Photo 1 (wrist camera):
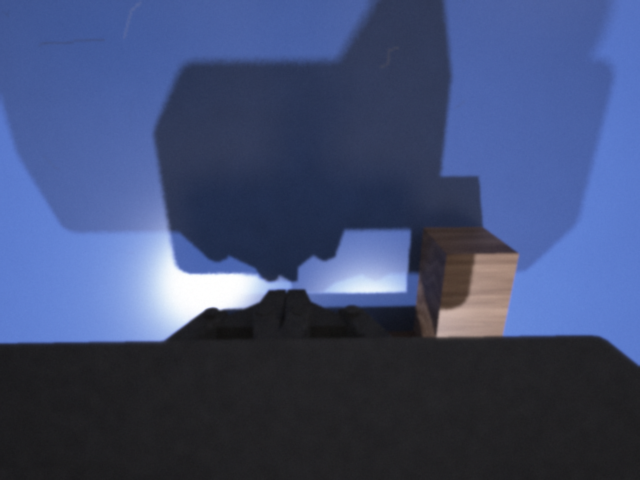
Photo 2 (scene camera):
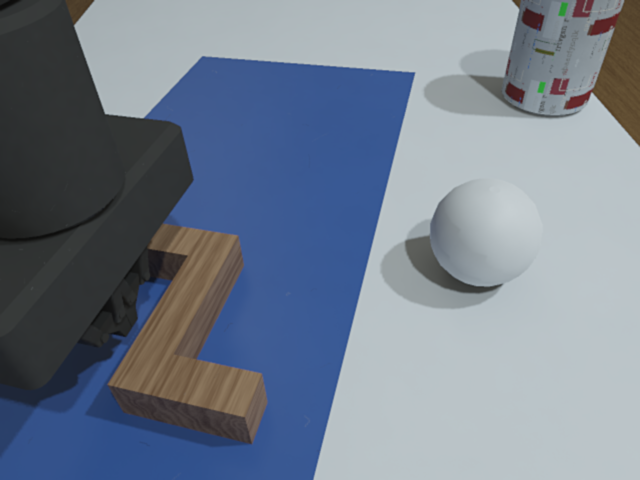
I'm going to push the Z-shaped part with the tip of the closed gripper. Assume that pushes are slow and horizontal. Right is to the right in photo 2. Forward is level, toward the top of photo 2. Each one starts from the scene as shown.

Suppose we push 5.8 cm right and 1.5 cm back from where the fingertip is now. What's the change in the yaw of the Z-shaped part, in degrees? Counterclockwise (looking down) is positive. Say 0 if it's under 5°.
28

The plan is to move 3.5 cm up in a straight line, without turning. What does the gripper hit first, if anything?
Nothing

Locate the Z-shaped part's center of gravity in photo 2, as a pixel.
[186, 315]

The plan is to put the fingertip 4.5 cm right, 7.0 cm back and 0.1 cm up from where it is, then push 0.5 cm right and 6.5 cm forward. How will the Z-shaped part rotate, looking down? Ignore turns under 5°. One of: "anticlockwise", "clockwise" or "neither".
anticlockwise

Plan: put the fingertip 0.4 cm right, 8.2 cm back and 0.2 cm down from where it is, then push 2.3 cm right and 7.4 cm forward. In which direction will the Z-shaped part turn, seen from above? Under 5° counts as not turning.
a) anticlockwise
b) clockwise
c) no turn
c

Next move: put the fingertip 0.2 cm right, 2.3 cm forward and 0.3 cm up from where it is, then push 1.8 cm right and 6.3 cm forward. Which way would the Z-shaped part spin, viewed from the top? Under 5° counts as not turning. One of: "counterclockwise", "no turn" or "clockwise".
clockwise

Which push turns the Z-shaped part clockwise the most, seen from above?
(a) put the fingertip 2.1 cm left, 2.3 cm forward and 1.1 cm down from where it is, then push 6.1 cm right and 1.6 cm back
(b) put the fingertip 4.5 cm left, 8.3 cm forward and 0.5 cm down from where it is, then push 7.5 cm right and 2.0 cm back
(b)

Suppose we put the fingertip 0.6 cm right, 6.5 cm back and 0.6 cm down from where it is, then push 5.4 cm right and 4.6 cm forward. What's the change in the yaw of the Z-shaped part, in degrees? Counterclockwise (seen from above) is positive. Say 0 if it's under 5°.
24

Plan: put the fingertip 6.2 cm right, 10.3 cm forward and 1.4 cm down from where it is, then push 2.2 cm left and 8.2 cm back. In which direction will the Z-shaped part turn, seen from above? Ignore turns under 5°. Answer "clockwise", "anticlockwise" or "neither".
neither
